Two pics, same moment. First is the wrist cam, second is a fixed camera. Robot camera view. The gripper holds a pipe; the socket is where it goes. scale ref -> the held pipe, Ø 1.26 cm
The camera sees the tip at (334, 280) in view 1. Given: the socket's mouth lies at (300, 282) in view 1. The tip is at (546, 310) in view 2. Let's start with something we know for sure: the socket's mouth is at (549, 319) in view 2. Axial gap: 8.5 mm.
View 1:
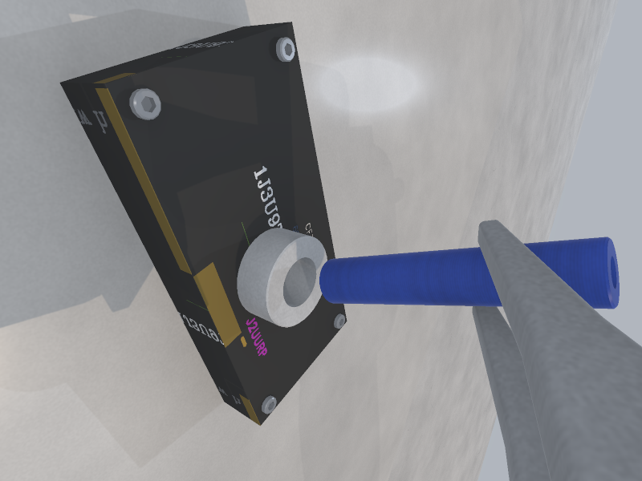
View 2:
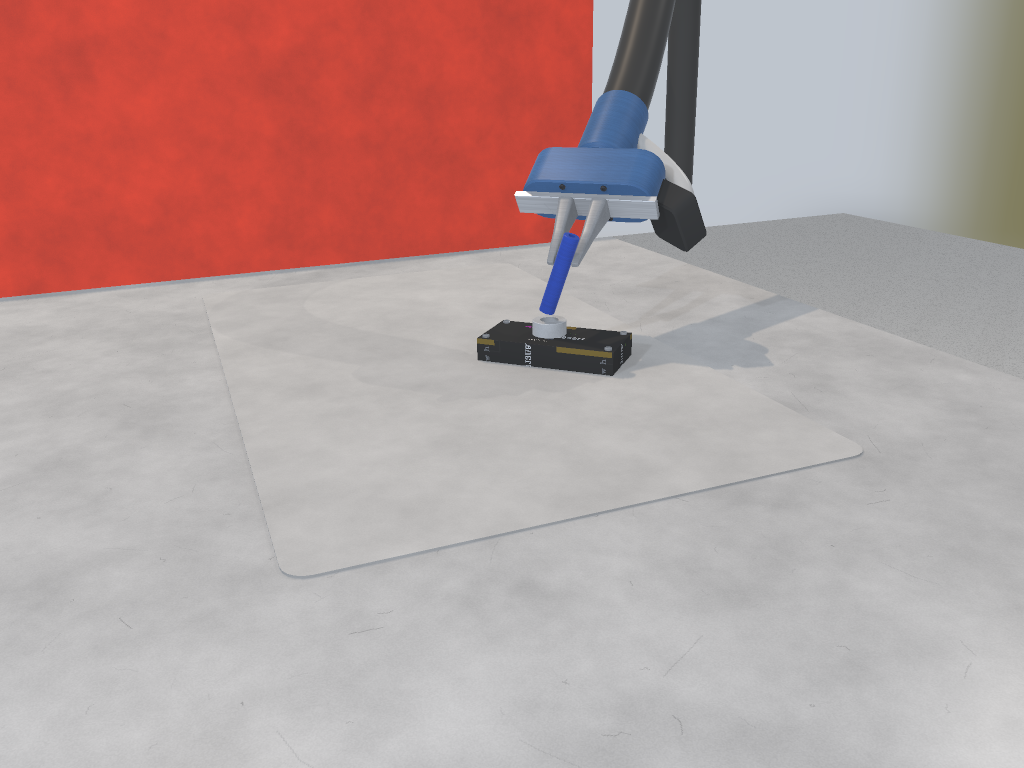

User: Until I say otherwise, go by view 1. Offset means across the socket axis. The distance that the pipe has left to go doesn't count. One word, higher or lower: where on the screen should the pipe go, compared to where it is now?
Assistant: lower
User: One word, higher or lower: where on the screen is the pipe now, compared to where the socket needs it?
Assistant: higher
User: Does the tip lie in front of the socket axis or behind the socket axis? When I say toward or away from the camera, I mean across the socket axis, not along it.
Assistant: behind
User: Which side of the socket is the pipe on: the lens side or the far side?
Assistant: the far side
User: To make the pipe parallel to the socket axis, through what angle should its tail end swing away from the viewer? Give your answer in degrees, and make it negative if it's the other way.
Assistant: 13
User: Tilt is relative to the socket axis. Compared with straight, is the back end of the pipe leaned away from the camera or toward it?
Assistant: Toward the camera
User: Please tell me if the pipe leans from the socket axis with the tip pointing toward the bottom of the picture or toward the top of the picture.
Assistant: down
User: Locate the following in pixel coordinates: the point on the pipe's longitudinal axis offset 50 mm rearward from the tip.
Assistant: (524, 275)
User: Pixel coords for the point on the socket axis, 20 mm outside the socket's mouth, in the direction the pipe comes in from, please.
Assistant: (360, 304)
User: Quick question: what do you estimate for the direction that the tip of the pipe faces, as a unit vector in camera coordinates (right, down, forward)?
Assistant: [-0.73, 0.08, 0.67]
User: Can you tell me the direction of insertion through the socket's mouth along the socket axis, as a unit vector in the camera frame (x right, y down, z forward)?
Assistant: [-0.80, -0.23, 0.55]
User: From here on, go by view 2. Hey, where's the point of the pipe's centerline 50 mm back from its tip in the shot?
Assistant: (566, 253)
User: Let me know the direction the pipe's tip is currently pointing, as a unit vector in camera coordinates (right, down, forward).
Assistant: [-0.27, 0.83, 0.50]
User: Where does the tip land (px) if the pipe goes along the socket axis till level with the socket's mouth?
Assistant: (546, 321)
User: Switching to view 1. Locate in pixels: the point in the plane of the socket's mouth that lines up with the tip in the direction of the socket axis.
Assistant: (311, 272)
